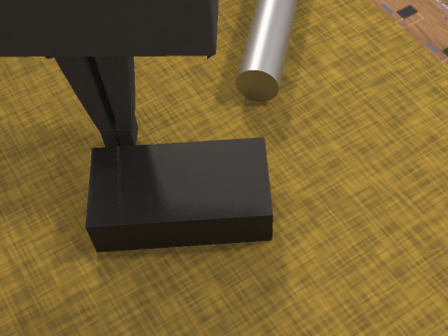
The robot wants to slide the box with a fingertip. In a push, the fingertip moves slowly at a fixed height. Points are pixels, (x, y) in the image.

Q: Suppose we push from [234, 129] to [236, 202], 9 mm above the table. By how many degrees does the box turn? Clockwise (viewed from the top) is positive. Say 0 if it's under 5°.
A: 36
